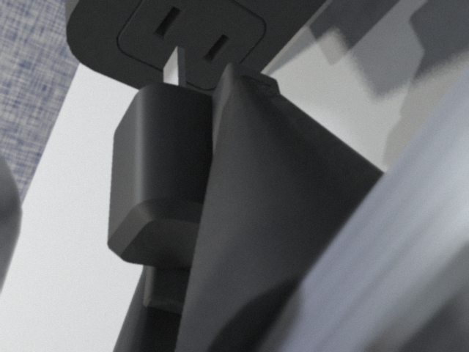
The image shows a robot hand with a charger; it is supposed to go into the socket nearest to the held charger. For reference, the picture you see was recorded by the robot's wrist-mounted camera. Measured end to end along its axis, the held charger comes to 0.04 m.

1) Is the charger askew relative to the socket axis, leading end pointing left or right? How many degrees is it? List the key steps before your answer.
Leading end at (203, 67)
20 mm back along its center line: (209, 150)
If it were straight, that would be at (226, 140)
The difference has a component of 19.0 px left
At about 5.8 px/mm, that's 19.0 / 5.8 = 3.3 mm
Its tail end leans asin(3.3 / 20) = 9° that way, so its leading end points right
Answer: 9° right
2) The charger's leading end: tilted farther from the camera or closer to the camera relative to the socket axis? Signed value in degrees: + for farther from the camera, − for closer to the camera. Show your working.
Leading end at (203, 67)
20 mm back along its center line: (209, 150)
If it were straight, that would be at (226, 140)
The difference has a component of 5.7 px farther from the camera
At about 3.88 px/mm, that's 5.7 / 3.88 = 1.5 mm
Its tail end leans asin(1.5 / 20) = 4° that way, so its leading end points closer to the camera
Answer: -4
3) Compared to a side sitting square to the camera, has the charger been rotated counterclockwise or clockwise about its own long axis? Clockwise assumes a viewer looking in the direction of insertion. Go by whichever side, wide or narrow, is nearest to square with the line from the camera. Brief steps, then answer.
Across its leading end, its midline runs from (170, 56) to (235, 78)
Square to the camera, that would run from (167, 69) to (239, 65)
So it's rolled about 29° clockwise
Answer: clockwise
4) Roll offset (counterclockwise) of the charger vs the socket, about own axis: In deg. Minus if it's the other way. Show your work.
Across its leading end, its midline runs from (170, 56) to (235, 78)
Matched to the socket, that would run from (173, 51) to (231, 82)
So it's rolled about 11° counterclockwise
Answer: 11
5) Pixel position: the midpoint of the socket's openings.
(193, 36)
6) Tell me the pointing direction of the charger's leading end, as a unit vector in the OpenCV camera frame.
[-0.08, -0.83, 0.55]
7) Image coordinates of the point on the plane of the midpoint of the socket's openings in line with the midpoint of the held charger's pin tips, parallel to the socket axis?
(193, 35)
